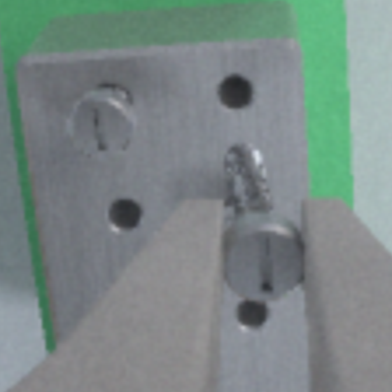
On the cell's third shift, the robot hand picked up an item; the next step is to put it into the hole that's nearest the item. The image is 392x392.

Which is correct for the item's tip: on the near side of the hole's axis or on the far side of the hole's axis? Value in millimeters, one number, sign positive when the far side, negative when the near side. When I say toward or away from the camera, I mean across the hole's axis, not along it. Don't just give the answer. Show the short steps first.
Leading end at (241, 158), hole at (235, 93)
Gap along the axis ≈ 25.0 mm
Pushed straight in, it lands at (243, 111)
Its miss has a component of 17.5 px to the far side
Scale that way ≈ 5.15 px/mm
Offset = 17.5 / 5.15 = 3.4 mm
So: 3.4

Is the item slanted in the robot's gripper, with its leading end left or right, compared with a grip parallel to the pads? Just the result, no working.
left

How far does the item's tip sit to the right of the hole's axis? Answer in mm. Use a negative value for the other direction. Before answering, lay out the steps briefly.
Leading end at (241, 158), hole at (235, 93)
Gap along the axis ≈ 25.0 mm
Pushed straight in, it lands at (243, 111)
Its miss has a component of 9.3 px right
Scale that way ≈ 5.4 px/mm
Offset = 9.3 / 5.4 = 1.7 mm
So: 1.7
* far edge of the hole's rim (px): (234, 110)
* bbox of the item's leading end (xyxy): [224, 142, 259, 174]
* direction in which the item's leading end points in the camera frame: [-0.08, -0.32, 0.94]
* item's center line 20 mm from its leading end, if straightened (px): (239, 205)
